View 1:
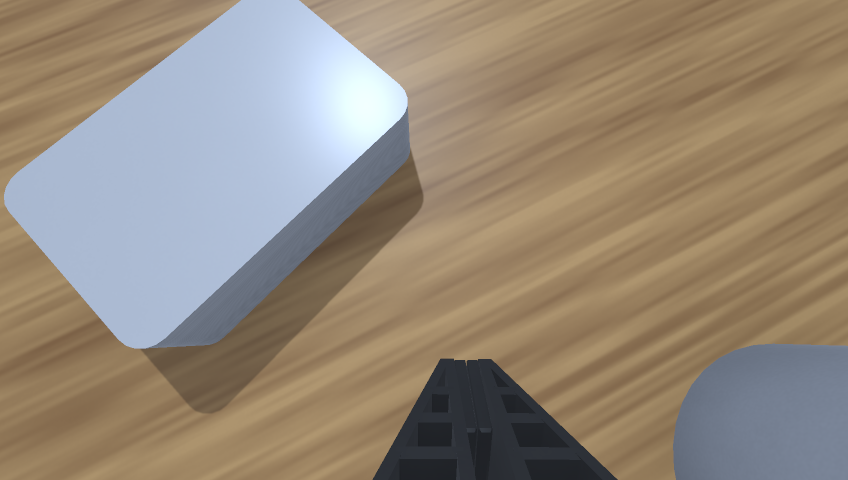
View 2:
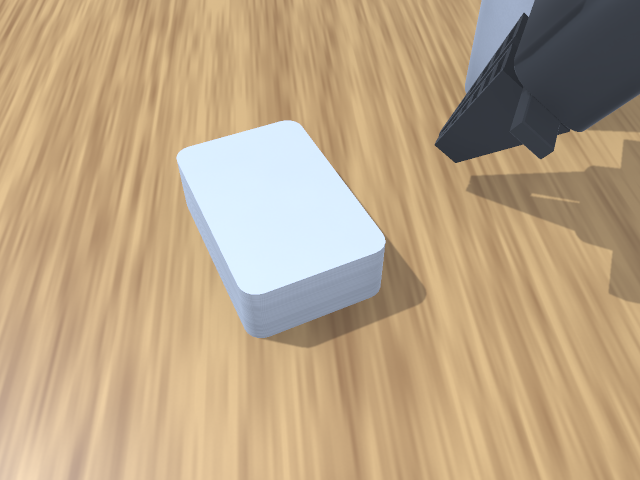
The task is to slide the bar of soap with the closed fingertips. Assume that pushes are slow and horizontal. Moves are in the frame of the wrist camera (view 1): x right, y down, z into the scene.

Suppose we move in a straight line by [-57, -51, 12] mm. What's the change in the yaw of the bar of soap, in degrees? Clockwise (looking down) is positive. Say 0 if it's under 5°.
0

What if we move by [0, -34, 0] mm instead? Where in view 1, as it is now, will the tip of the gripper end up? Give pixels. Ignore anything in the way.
[464, 225]

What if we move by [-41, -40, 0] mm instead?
[276, 200]
